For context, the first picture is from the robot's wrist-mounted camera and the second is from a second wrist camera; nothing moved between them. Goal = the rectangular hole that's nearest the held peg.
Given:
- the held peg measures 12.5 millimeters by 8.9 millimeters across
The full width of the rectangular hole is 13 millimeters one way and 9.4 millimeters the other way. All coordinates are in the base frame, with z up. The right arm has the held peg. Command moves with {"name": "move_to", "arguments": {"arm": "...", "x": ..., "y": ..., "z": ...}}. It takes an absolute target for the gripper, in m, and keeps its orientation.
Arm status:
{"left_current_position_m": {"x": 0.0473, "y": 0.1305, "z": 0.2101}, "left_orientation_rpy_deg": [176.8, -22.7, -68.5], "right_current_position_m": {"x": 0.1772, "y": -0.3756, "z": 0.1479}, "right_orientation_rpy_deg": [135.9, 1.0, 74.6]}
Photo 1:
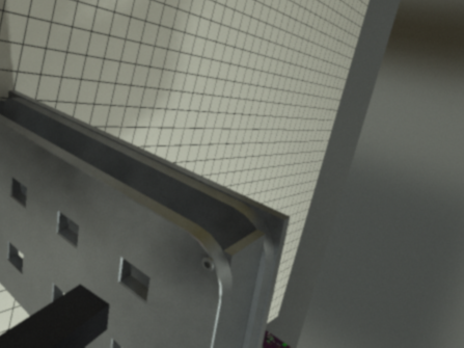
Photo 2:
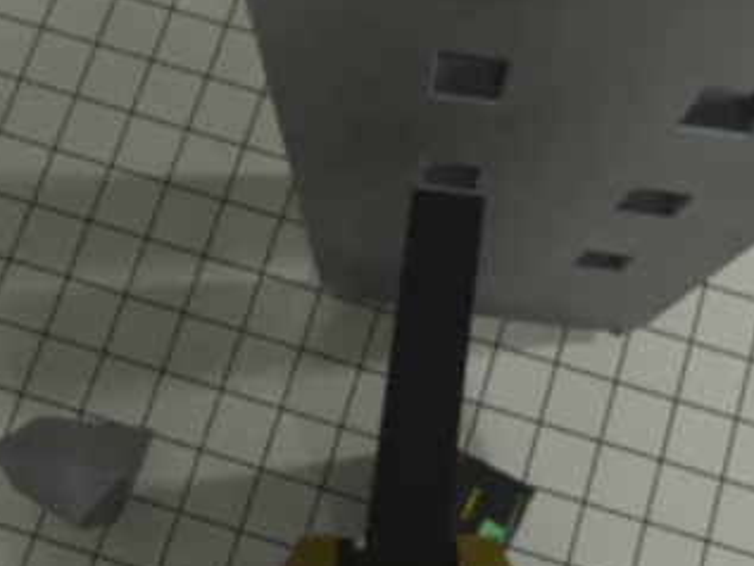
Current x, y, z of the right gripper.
{"x": 0.1772, "y": -0.3756, "z": 0.1479}
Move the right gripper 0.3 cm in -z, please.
{"name": "move_to", "arguments": {"arm": "right", "x": 0.1772, "y": -0.3756, "z": 0.1449}}
